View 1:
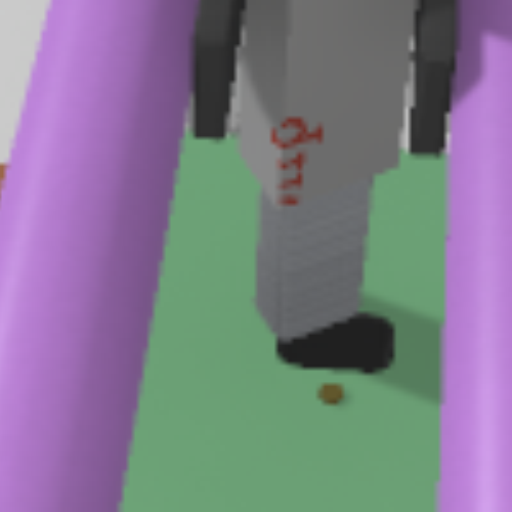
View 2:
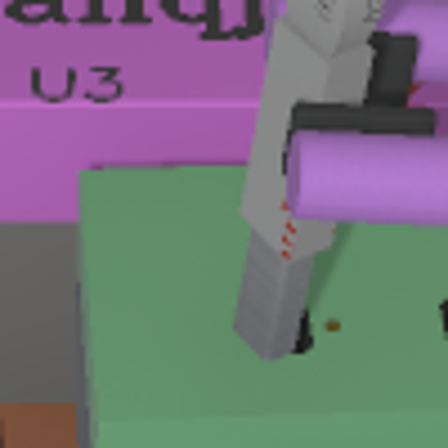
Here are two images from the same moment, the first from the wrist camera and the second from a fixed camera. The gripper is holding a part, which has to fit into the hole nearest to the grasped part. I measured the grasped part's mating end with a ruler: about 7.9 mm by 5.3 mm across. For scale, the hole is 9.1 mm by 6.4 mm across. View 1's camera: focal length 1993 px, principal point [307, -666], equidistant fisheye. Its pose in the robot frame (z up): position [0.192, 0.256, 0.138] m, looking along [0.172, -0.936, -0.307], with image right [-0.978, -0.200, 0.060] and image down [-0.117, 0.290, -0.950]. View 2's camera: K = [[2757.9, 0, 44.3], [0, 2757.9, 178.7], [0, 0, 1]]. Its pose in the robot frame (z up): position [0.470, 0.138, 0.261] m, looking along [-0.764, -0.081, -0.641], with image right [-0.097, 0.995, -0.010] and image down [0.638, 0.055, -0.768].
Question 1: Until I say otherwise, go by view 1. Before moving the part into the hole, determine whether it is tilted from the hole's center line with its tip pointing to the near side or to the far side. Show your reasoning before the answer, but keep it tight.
If it were straight, the part would be seen about 44° from end-on
It's seen about 38° from end-on
Its top leans 44 - 38 = 6° to the near side, so its tip points to the far side
So: Far side
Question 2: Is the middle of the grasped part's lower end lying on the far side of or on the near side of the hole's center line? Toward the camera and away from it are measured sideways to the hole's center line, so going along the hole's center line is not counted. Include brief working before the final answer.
View 1: tip at [306, 307], hole at [335, 340]
View 2: tip at [263, 339], hole at [284, 328]
Let g be the gap along the axis, d the offset away from view 1's camera, and s the offset to the right in view 1
s ≈ -2.6 mm
In view 1 it looks 2.6 mm out along the axis: 0.69 g + 0.73 d + 0.01 s = 2.6
In view 2 it looks -2.6 mm across the axis (right is positive): -0.99 d - 0.14 s = -2.6
Solving: g = 0.6 mm, d = 3.0 mm
So: Far side
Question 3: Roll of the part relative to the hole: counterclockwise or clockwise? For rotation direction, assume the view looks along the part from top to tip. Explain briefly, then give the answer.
Across its tip, its midline runs from [263, 323] to [349, 291]
Matched to the hole, that would run from [258, 303] to [354, 311]
So it's rolled about 32° counterclockwise
So: Counterclockwise
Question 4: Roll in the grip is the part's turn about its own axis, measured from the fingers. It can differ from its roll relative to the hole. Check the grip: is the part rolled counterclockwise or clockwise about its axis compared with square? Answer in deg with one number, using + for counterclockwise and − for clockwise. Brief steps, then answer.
Across its tip, its midline runs from [263, 323] to [349, 291]
Square in the fingers, that would run from [258, 303] to [354, 311]
So it's rolled about 32° counterclockwise
So: +32
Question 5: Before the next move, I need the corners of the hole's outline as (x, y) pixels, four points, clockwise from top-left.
[283, 308], [392, 317], [389, 372], [277, 363]
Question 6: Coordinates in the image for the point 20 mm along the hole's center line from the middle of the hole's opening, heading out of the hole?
[353, 164]
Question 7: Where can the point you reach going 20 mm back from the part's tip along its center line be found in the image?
[319, 149]
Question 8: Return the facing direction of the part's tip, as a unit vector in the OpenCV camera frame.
[-0.05, 0.91, 0.41]
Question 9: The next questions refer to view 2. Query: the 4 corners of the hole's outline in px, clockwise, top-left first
[256, 305], [305, 304], [313, 351], [263, 353]
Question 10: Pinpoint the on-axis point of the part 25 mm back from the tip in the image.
[292, 192]
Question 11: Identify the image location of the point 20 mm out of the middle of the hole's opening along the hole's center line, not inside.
[291, 211]
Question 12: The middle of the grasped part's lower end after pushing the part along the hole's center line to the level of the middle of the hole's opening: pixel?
[263, 342]
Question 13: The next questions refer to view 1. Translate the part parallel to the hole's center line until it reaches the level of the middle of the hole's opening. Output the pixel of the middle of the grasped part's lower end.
[306, 311]
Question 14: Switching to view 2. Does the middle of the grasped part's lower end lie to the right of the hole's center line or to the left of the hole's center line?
Left
